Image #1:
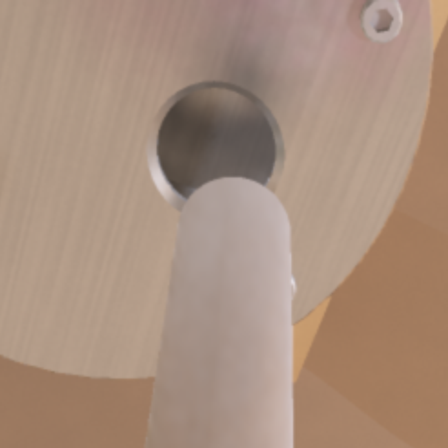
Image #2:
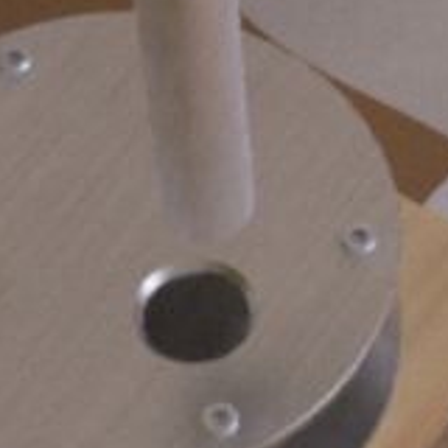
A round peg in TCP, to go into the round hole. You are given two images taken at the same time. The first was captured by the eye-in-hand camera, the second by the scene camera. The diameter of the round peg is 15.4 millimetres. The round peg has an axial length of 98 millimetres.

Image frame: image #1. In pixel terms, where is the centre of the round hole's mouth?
(215, 155)
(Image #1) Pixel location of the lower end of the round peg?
(234, 228)
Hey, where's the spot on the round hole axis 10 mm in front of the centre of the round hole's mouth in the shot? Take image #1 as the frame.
(213, 178)
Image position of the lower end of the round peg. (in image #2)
(207, 211)
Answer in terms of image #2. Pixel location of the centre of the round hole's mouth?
(195, 310)
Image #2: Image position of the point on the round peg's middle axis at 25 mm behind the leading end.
(198, 122)
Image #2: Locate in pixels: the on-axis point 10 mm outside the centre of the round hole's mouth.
(192, 278)
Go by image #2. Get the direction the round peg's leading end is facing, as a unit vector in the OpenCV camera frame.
[-0.01, 0.62, 0.79]
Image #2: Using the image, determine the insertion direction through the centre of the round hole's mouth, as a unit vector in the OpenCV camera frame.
[-0.02, 0.63, 0.78]
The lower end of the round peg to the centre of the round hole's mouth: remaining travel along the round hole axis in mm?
30.2 mm
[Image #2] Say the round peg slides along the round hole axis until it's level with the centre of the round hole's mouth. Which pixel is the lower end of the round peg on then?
(217, 311)
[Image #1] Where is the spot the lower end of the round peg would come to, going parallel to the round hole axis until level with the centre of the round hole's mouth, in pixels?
(239, 151)
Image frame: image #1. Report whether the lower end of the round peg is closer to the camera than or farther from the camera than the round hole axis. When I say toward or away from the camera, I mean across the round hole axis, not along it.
closer
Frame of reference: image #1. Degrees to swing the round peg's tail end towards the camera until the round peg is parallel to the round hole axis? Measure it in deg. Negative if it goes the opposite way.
1
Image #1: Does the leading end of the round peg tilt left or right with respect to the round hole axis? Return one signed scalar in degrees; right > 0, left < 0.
0
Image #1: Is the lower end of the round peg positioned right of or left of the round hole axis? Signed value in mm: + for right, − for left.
3.6
